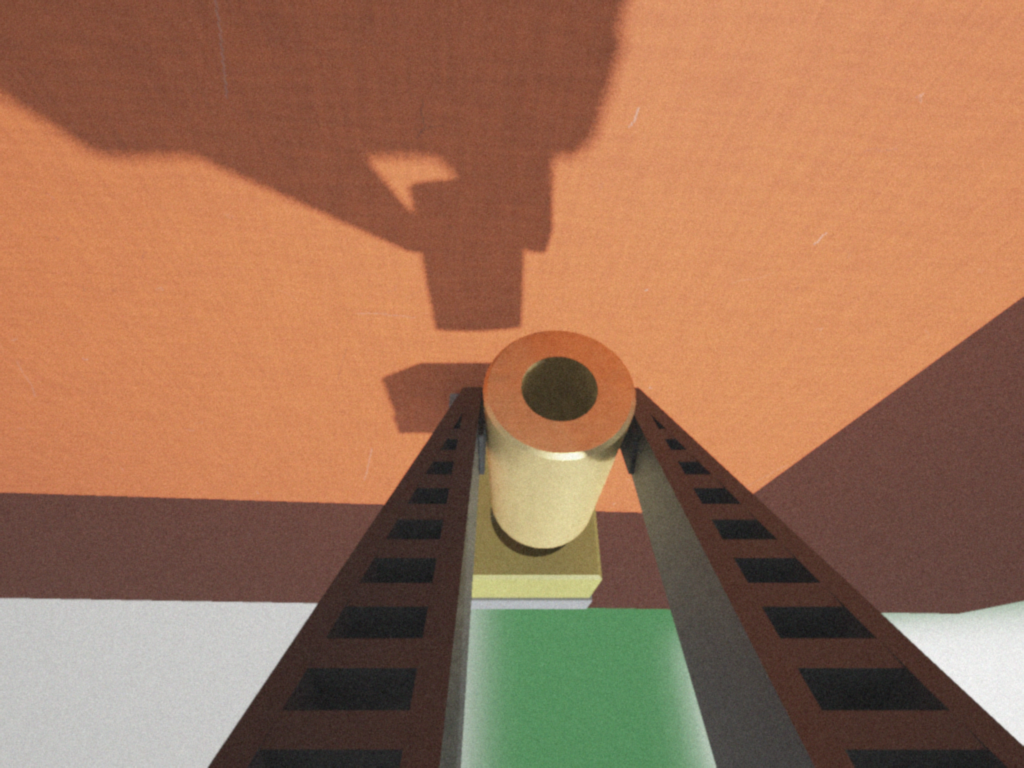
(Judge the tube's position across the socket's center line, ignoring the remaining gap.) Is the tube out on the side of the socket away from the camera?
No
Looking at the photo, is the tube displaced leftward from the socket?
No
